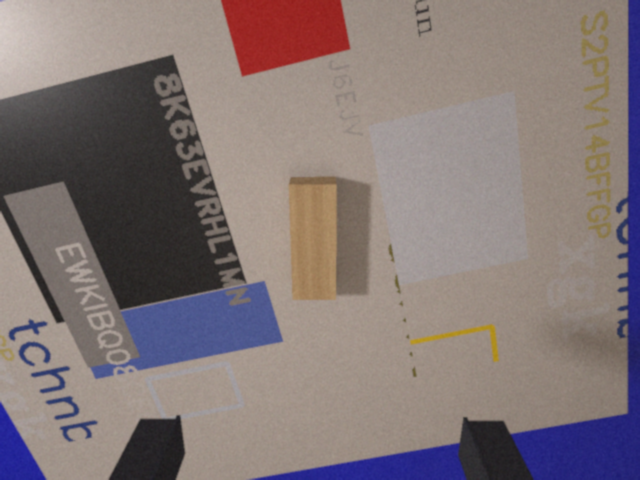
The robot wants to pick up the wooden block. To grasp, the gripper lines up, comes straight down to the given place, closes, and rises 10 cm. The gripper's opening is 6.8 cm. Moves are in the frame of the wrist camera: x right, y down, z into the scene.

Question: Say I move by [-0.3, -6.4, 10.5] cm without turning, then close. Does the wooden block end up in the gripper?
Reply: Yes.
